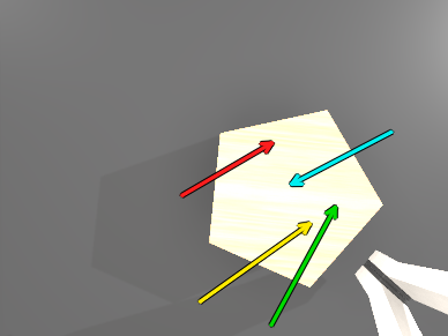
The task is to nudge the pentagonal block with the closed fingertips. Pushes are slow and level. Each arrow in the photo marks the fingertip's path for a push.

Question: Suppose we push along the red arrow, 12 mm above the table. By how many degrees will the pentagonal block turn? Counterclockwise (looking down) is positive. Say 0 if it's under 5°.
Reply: -36
